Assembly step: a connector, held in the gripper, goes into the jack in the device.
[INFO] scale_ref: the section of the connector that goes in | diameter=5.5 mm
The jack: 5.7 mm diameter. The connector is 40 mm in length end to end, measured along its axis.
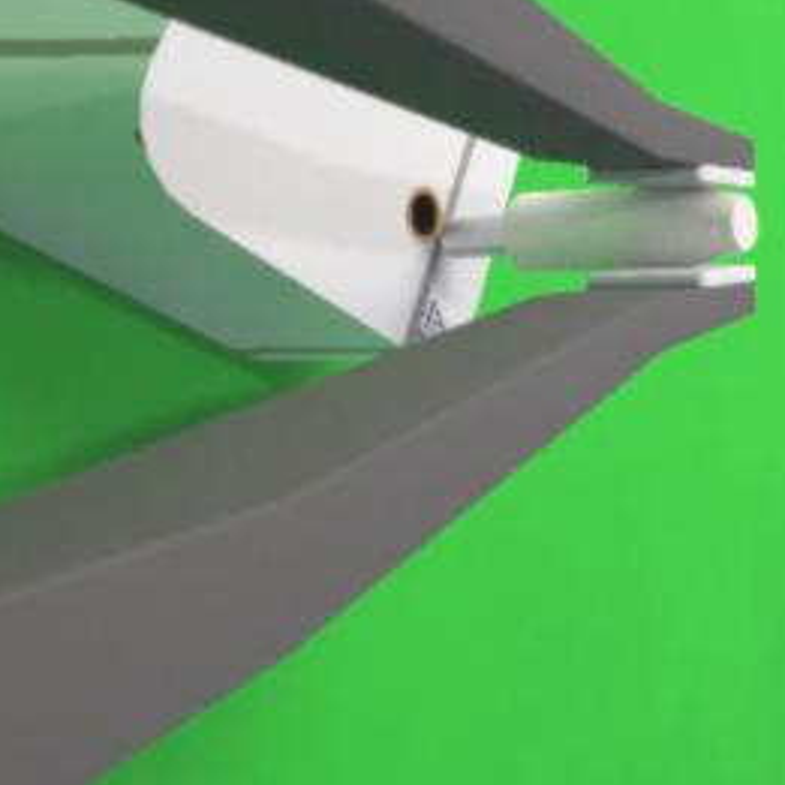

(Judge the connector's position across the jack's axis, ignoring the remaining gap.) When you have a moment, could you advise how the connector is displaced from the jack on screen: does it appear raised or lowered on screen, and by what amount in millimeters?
Lowered, 3 mm
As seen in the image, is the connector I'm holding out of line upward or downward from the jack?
downward
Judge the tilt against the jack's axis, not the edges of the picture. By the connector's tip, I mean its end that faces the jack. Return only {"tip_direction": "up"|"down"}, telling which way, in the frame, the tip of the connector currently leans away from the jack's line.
{"tip_direction": "down"}
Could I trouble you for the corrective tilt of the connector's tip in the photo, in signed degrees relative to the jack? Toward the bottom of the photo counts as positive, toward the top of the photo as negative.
-2°
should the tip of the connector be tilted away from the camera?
no
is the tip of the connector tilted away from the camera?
yes
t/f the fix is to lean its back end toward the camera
false
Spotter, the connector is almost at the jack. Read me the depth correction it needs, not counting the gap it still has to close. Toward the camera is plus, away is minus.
+3 mm
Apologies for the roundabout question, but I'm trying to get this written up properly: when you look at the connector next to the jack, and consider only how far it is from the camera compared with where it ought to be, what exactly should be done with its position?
Move it closer to the camera
